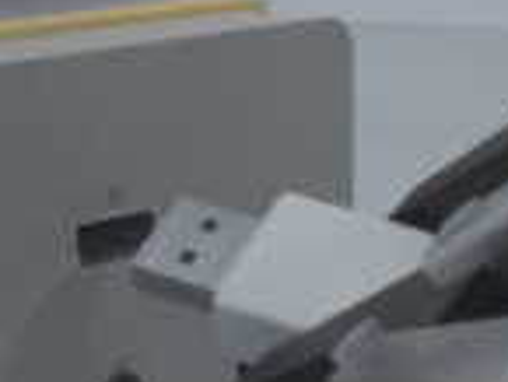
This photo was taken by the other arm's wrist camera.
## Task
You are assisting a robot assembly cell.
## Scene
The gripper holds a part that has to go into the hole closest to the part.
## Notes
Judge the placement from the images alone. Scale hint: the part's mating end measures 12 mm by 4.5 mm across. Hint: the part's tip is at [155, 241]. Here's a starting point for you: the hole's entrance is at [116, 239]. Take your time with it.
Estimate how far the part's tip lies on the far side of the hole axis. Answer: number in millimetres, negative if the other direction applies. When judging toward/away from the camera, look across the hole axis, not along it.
-2.1
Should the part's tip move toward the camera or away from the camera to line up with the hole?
away
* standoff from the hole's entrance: 8.3 mm
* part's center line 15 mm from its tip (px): [274, 278]
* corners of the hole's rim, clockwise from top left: [76, 226], [152, 208], [154, 251], [78, 270]
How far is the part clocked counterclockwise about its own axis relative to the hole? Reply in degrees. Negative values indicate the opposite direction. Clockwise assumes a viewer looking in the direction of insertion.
30
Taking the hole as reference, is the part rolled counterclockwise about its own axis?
yes
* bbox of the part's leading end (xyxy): [128, 193, 182, 290]
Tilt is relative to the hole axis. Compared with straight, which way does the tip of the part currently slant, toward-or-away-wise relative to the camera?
Toward the camera
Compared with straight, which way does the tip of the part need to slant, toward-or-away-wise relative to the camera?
Away from the camera
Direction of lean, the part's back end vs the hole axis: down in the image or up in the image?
down
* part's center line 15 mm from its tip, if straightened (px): [256, 259]
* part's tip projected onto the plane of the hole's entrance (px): [104, 232]
